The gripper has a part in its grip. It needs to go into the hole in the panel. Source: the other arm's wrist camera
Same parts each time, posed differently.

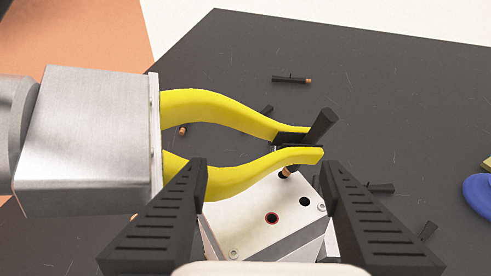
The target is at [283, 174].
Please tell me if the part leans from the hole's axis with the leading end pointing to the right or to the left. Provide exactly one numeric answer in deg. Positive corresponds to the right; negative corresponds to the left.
-19
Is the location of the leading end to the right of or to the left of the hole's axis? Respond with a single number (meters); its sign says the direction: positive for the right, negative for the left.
0.002
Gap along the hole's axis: 0.003 m

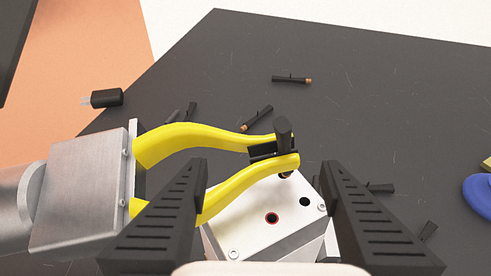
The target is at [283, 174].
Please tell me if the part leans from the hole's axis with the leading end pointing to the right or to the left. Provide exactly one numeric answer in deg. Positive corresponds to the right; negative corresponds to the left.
5
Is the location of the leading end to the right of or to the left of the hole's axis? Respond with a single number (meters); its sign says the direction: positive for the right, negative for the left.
0.002
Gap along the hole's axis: 0.007 m

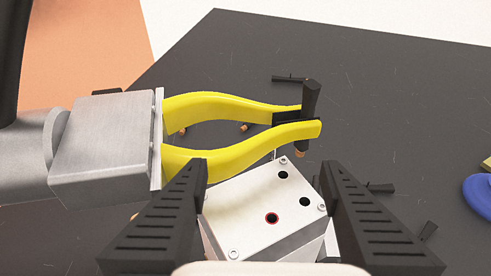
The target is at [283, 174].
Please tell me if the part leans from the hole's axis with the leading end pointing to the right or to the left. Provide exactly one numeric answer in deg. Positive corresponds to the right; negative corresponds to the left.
0
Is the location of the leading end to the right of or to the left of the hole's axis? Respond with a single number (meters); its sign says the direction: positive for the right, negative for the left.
0.010
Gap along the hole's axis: 0.008 m

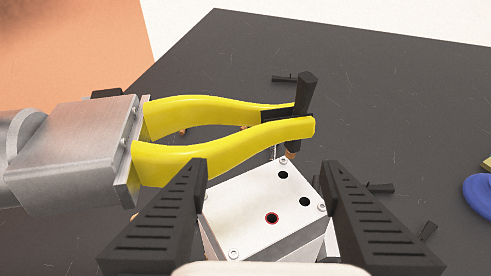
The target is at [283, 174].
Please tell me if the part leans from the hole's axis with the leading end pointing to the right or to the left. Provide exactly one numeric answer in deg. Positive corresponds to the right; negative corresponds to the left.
-3
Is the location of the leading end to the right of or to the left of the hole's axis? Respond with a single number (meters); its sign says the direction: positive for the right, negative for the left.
0.003
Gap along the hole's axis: 0.022 m

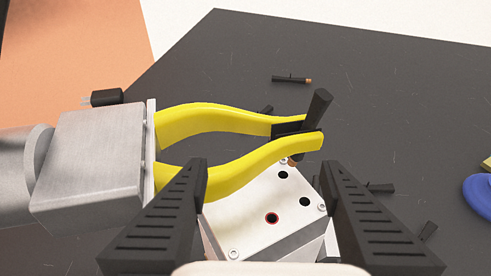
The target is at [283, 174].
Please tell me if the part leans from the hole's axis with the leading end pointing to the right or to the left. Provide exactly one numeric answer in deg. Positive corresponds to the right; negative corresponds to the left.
-11
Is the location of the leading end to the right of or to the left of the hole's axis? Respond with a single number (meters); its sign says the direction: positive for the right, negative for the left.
0.005
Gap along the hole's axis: 0.012 m

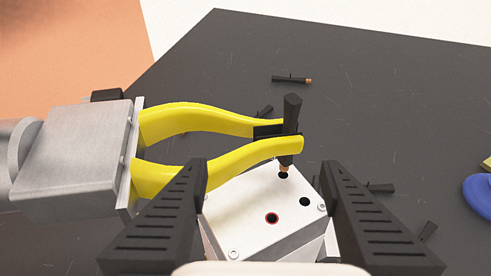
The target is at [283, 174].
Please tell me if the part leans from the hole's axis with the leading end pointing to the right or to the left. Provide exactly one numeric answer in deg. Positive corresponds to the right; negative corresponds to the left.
0
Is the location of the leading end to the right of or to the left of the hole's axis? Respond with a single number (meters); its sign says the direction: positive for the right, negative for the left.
0.000
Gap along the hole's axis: 0.007 m

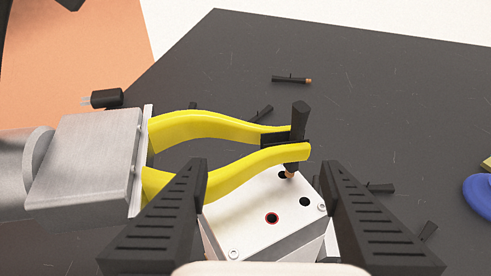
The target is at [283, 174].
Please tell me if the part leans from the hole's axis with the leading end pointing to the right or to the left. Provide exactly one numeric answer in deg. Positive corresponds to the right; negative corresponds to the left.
-1
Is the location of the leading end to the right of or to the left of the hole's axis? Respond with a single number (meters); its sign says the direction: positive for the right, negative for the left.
0.005
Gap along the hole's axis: 0.002 m

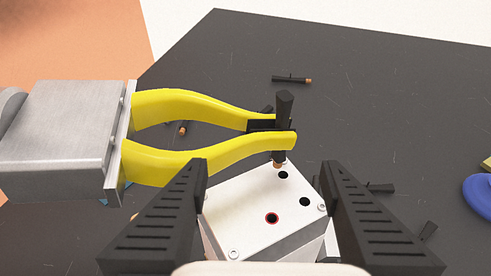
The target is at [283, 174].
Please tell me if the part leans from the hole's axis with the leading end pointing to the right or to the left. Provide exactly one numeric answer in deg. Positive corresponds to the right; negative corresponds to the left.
0
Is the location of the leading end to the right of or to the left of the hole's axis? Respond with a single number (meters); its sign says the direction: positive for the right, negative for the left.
-0.005
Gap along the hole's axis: 0.007 m
